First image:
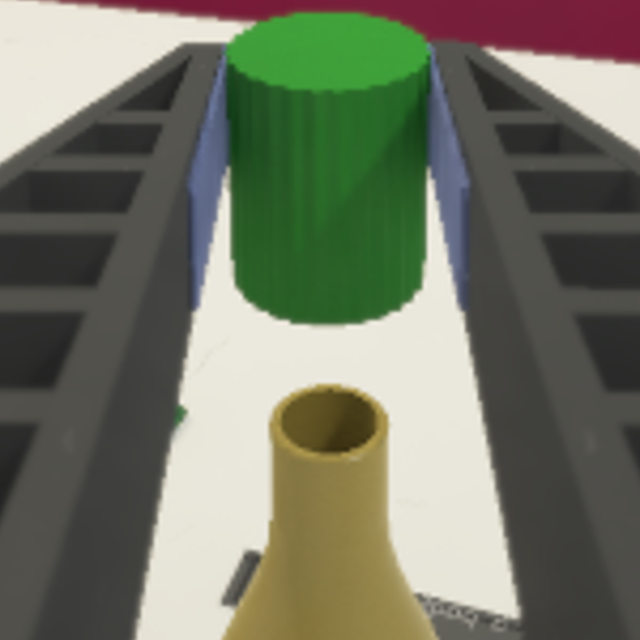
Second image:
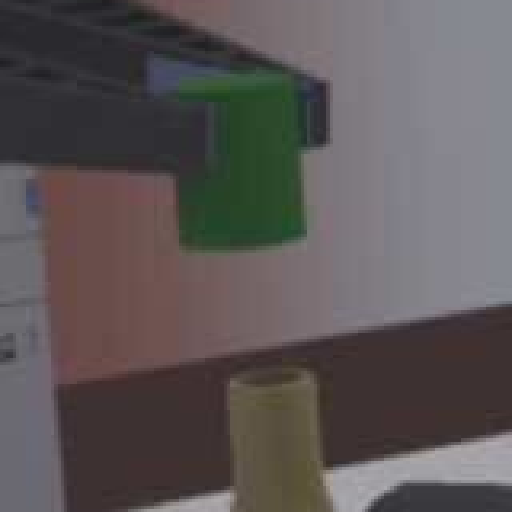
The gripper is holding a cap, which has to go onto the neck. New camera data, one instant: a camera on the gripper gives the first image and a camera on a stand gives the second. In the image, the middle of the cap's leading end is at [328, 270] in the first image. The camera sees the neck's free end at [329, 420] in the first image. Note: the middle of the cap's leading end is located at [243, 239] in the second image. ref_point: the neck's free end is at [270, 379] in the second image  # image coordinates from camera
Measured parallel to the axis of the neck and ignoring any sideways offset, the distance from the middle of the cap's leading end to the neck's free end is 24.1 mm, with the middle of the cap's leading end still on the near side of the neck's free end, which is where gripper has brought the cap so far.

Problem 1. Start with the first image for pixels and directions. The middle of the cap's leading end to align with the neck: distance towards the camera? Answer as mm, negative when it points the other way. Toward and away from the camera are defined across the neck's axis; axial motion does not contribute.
-4
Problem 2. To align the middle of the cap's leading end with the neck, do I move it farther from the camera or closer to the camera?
Farther
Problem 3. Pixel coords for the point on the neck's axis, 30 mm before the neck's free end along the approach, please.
[328, 206]
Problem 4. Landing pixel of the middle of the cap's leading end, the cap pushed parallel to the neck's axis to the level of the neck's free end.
[328, 443]
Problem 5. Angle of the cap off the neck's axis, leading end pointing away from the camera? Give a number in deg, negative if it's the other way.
0.0
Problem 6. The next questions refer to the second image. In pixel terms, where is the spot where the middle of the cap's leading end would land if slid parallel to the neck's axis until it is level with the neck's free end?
[254, 376]
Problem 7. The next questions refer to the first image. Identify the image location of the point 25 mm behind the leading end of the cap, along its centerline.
[327, 70]
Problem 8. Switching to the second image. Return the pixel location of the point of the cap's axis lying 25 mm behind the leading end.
[231, 96]
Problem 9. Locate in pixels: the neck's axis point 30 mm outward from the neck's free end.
[256, 207]
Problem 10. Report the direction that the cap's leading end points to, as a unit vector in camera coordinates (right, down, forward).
[0.08, 0.99, 0.10]
